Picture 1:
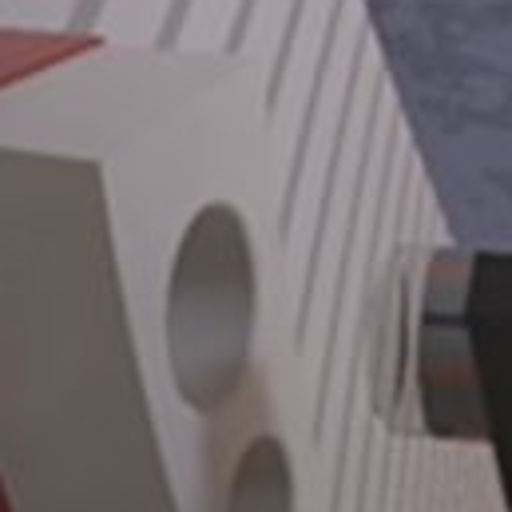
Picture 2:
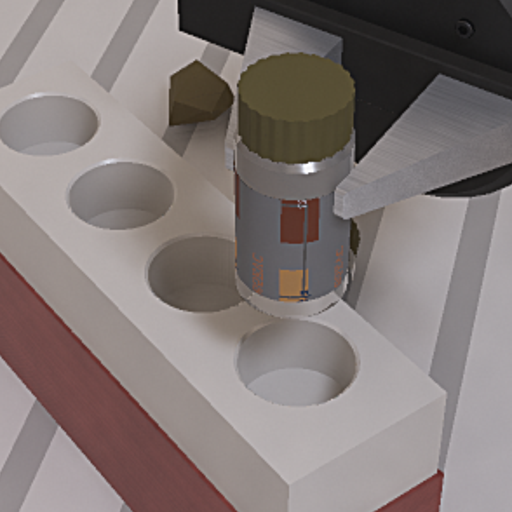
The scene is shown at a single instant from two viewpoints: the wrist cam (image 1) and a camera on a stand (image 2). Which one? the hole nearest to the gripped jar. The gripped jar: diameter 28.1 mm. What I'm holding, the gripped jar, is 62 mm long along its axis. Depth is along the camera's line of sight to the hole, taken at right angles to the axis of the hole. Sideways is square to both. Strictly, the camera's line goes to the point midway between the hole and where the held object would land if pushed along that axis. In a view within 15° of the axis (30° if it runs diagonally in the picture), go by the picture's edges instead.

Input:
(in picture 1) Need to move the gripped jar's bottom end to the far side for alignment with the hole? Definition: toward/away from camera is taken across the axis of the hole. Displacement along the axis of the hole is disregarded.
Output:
No
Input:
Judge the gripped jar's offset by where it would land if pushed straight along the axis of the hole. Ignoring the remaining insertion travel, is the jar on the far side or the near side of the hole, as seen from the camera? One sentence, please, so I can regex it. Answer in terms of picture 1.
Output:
It is on the far side.
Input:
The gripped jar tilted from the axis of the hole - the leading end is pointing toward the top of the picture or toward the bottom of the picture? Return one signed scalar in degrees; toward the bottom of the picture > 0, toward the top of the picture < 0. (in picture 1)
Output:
0
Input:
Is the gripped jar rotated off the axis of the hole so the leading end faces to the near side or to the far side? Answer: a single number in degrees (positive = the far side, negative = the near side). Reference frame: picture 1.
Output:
0
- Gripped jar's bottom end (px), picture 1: x=388, y=338
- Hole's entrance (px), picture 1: x=217, y=310
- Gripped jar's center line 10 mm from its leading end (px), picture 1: x=458, y=343
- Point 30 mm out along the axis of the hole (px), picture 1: x=414, y=331
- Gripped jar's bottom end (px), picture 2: x=291, y=284
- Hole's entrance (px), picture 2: x=296, y=359
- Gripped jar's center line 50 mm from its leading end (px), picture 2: x=295, y=126
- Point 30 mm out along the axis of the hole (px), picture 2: x=299, y=275
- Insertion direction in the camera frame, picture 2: [0.01, 0.76, 0.65]
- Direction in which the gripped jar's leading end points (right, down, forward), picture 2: [0.01, 0.76, 0.65]
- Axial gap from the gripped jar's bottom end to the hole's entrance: 25.9 mm
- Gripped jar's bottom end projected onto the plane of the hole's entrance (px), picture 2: x=289, y=356
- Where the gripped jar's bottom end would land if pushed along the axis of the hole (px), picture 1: x=222, y=319
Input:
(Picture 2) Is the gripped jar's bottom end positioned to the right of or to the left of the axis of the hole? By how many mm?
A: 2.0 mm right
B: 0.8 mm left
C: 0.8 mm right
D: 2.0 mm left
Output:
D
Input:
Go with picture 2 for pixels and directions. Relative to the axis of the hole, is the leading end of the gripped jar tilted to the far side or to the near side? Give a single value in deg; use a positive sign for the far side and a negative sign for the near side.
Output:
0
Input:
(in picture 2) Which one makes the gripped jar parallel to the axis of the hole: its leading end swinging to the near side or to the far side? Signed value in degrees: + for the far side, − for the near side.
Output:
0
